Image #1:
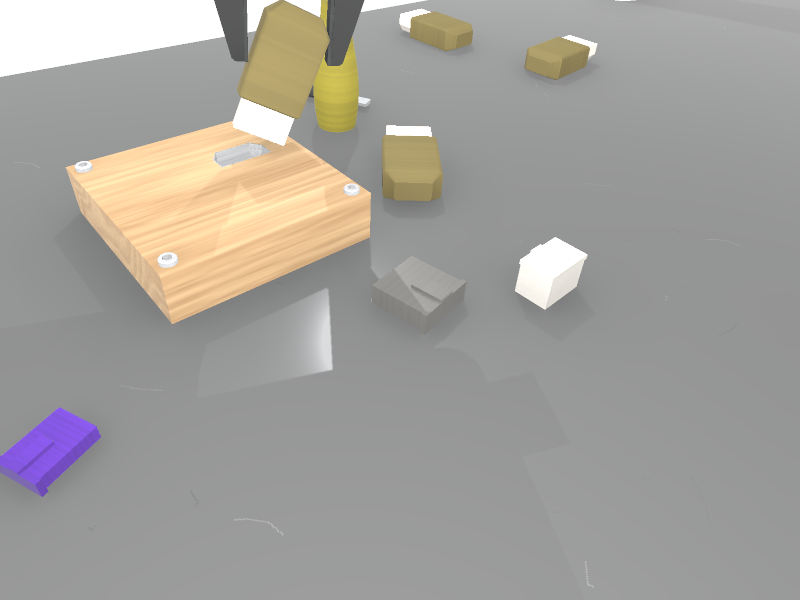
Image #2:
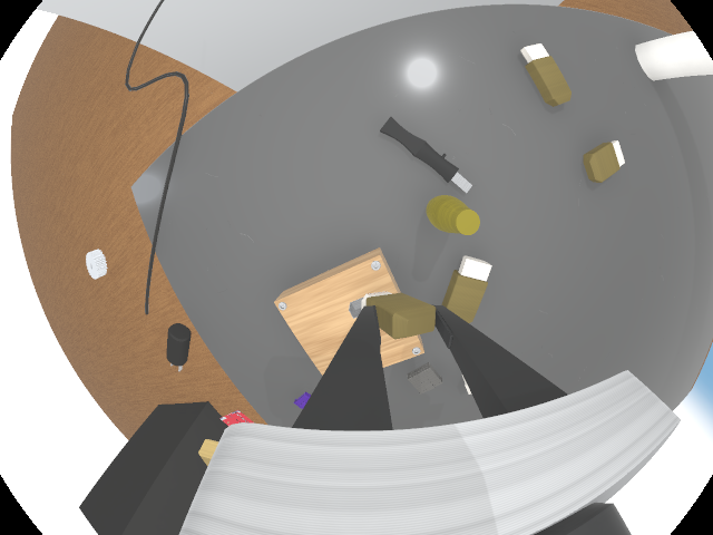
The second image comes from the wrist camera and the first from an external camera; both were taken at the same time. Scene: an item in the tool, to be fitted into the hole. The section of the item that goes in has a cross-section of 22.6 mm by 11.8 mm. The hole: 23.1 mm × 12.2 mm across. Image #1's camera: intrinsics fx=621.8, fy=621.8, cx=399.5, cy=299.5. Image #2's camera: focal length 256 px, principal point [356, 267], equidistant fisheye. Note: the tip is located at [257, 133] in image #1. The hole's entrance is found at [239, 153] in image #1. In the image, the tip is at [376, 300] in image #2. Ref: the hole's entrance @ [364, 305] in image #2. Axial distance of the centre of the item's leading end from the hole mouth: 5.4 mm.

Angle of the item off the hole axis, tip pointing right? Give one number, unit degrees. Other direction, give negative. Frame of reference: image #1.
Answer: -25

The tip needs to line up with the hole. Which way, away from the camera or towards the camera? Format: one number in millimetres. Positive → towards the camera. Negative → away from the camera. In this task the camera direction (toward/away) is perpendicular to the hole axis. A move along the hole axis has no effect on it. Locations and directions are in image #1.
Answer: 7.1

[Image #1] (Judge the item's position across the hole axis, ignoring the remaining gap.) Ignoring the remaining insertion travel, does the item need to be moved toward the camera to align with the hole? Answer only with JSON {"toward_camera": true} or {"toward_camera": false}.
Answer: {"toward_camera": true}
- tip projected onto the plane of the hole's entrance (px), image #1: [258, 144]
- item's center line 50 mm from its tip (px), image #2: [416, 323]
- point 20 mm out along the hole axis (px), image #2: [362, 319]
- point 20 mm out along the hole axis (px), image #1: [233, 109]
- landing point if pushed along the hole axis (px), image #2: [376, 297]

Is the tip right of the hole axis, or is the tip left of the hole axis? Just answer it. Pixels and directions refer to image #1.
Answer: right

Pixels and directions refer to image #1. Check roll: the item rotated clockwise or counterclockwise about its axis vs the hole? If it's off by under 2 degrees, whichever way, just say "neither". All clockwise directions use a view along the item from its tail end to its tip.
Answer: clockwise
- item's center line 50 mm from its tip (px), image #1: [298, 20]

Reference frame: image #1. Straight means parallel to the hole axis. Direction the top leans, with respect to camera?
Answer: Away from the camera.
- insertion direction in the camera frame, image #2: [0.08, -0.31, 0.95]

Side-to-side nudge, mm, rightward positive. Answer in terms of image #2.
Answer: -8.4 mm

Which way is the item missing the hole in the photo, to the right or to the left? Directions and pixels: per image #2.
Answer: It's missing it to the right.
